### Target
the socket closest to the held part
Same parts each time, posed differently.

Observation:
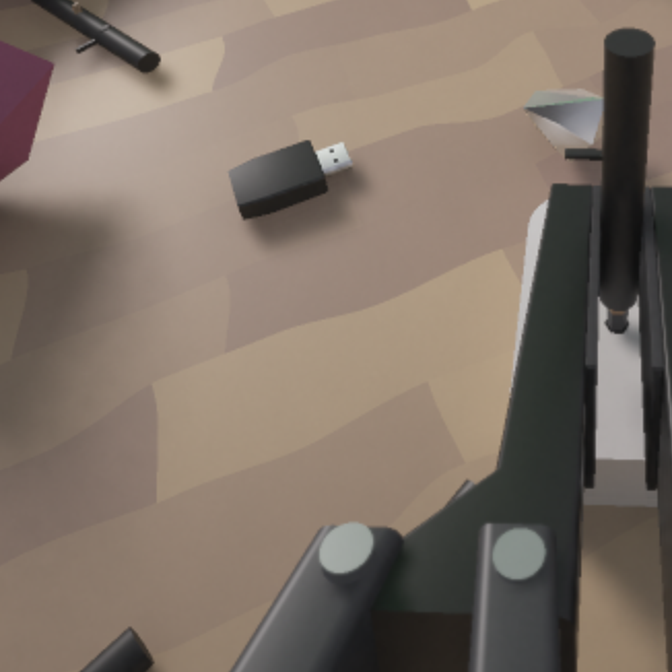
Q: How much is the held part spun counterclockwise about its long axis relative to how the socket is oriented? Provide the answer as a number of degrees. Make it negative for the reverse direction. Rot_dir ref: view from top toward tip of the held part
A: 0

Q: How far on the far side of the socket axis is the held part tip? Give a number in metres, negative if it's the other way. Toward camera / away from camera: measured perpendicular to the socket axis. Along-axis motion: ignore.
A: 0.0000

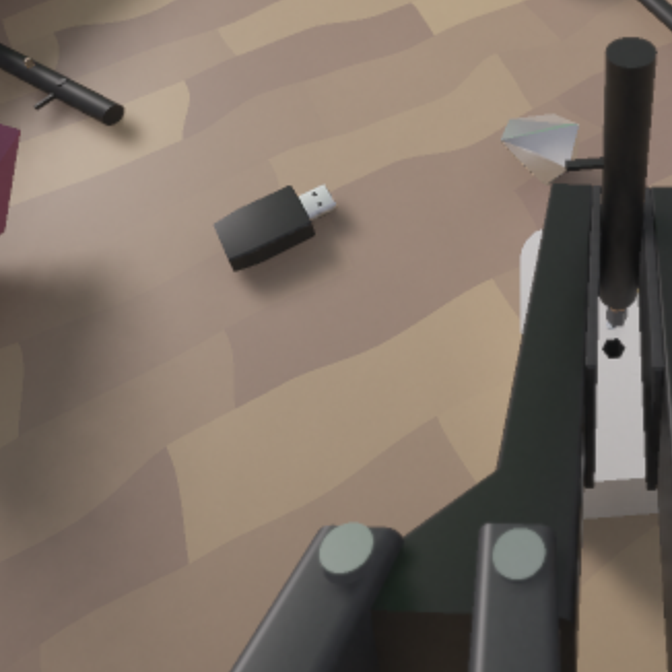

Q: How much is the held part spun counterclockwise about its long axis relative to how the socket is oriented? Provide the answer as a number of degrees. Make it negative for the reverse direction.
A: 2

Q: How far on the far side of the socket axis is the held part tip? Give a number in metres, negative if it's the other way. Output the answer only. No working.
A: -0.0017
